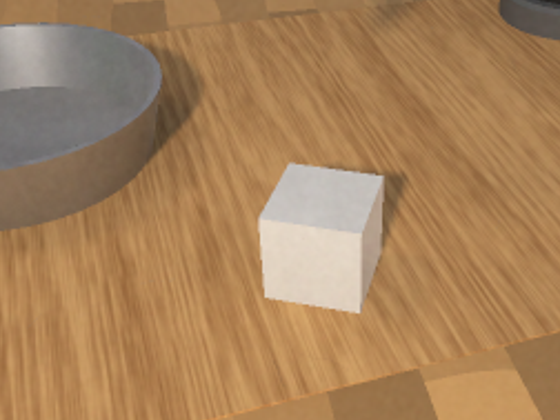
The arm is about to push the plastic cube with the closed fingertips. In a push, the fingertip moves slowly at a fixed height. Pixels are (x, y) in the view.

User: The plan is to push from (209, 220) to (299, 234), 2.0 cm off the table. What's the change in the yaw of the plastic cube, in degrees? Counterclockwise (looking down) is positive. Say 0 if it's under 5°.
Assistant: 0

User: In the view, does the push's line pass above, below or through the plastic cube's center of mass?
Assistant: Through it

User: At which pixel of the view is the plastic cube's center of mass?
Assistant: (324, 236)

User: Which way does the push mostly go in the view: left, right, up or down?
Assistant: right
